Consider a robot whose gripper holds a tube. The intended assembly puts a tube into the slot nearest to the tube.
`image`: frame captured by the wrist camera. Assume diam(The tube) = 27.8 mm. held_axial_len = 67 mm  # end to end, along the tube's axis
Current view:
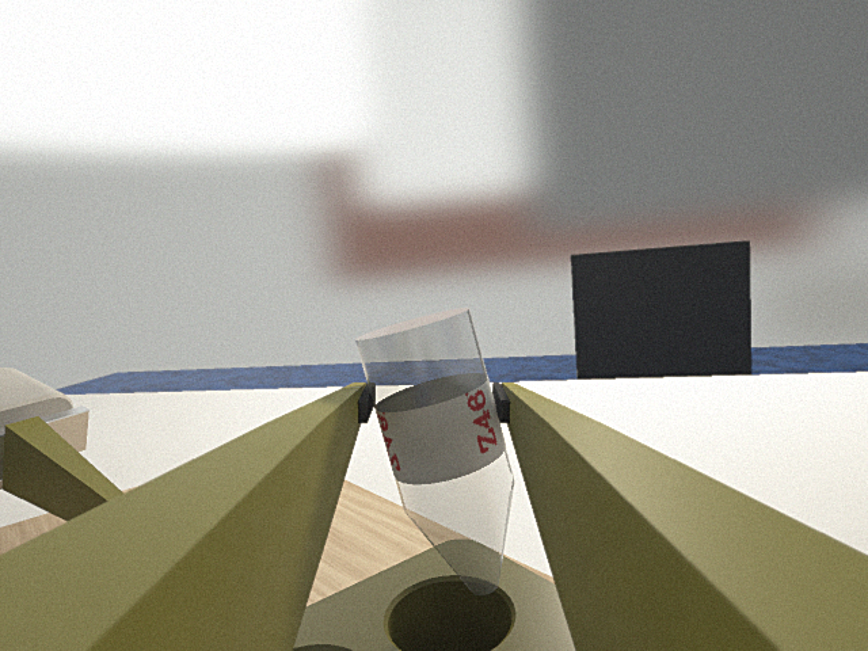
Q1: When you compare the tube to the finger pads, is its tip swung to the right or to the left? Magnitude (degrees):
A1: 15° right

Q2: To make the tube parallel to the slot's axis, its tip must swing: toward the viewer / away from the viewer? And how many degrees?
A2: 1° away

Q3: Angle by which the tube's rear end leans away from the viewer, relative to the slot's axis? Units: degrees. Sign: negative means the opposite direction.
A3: 1

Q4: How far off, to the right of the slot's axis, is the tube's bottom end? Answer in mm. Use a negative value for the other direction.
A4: 9

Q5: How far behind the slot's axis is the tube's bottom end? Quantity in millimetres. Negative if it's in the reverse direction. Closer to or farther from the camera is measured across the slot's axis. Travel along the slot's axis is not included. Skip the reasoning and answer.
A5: 8

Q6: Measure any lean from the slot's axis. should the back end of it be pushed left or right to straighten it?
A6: right

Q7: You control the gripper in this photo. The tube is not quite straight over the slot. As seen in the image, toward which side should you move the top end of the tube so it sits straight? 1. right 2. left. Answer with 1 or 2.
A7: 1
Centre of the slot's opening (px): x=449, y=613
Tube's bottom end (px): x=484, y=586
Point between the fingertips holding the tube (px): x=433, y=392
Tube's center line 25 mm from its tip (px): x=458, y=491
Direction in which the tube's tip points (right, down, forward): [0.26, 0.96, 0.09]
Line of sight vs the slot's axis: 55°
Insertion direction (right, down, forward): [0.08, 0.99, 0.12]

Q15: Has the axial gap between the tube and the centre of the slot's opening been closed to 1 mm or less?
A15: Yes
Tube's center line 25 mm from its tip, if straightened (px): x=477, y=489
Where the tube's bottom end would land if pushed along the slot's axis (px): x=485, y=589
